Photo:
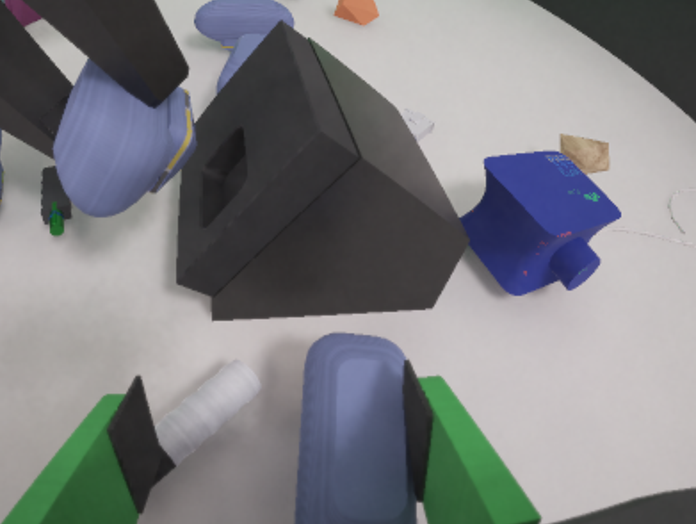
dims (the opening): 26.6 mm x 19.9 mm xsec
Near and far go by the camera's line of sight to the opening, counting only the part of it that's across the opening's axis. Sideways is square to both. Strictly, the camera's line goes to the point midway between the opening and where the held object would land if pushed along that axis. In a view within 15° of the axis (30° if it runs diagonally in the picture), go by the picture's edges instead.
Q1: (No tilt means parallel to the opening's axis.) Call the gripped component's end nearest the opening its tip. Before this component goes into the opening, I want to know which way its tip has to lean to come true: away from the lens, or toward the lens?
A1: Toward the lens
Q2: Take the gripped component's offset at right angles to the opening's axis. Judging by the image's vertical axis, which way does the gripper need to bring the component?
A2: Down
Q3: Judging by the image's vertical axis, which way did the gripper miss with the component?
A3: Up
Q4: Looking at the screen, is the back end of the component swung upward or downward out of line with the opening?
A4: downward
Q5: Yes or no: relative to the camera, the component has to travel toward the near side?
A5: Yes
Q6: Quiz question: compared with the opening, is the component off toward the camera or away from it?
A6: Away from it
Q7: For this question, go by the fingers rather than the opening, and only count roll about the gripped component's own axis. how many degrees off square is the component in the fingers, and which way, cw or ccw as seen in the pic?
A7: 21.2° ccw
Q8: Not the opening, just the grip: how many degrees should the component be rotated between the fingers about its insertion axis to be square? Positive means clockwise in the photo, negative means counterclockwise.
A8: 21.2°
